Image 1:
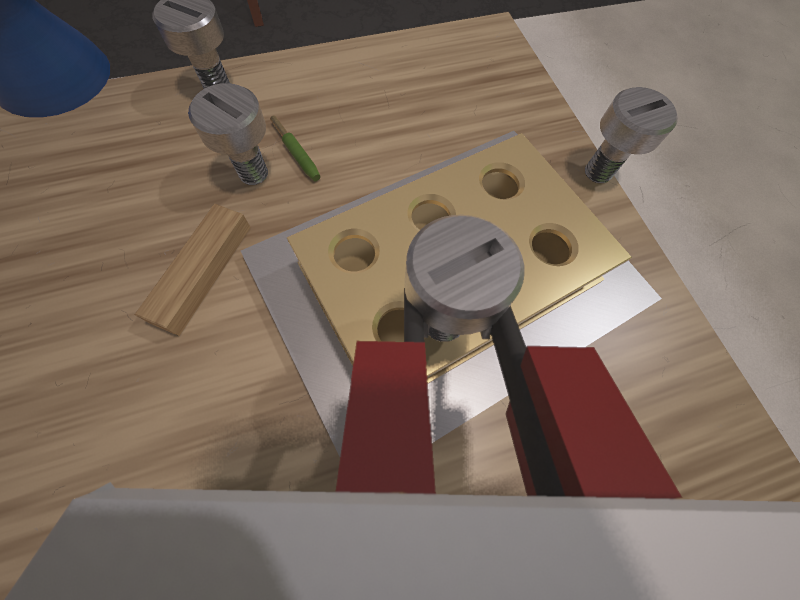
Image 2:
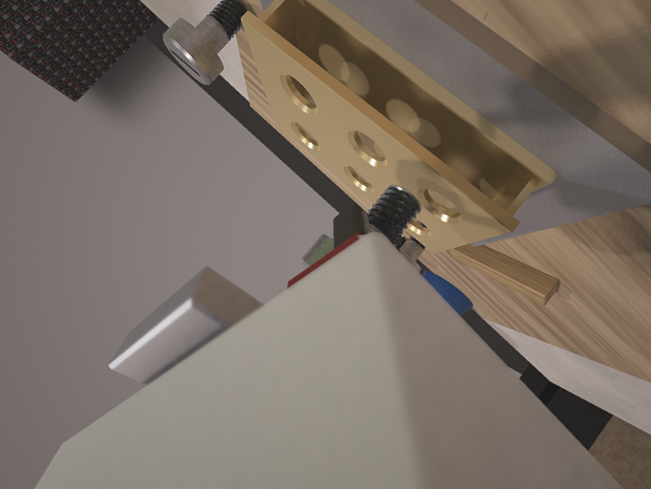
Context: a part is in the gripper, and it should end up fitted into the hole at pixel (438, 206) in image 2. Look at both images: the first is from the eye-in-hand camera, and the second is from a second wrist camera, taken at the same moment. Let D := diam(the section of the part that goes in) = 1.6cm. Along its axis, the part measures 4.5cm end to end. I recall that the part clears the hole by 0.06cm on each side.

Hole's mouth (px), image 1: (399, 326)
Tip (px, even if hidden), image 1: (443, 321)
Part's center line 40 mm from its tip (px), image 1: (463, 269)
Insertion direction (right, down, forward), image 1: [-0.04, 0.38, 0.93]
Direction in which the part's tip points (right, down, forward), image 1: [-0.03, 0.40, 0.92]
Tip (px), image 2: (405, 197)
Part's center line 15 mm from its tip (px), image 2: (380, 227)
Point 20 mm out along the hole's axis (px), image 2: (408, 244)
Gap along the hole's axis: 8.7 mm
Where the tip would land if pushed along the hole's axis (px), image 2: (419, 180)
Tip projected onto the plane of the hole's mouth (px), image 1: (439, 329)

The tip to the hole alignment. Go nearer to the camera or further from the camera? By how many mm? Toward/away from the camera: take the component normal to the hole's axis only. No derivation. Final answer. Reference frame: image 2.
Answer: Further, 9.1 mm

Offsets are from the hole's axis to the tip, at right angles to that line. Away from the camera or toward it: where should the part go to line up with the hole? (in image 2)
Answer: Away from it
